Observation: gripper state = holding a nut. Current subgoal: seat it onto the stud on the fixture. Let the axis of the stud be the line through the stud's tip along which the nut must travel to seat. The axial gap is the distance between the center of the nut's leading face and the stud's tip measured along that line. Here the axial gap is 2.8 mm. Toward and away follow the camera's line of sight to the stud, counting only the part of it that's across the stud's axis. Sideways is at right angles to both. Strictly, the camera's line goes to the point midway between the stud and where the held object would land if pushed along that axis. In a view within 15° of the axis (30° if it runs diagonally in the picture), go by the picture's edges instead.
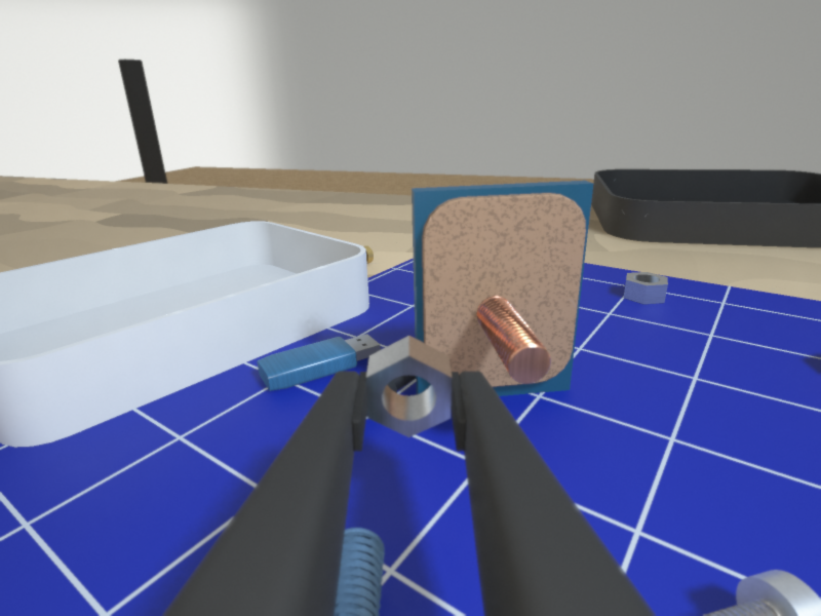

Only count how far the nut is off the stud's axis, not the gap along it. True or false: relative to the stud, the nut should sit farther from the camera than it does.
True
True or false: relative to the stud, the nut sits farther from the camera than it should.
False
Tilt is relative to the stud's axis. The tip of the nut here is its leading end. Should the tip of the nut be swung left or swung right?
It should be swung left.
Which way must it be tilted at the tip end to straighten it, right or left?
left
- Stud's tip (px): (530, 365)
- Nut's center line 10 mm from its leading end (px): (409, 397)
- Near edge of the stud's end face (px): (523, 347)
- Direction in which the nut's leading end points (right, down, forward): [0.00, -0.40, 0.92]
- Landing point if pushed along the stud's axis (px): (407, 369)
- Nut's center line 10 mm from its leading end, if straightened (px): (414, 397)
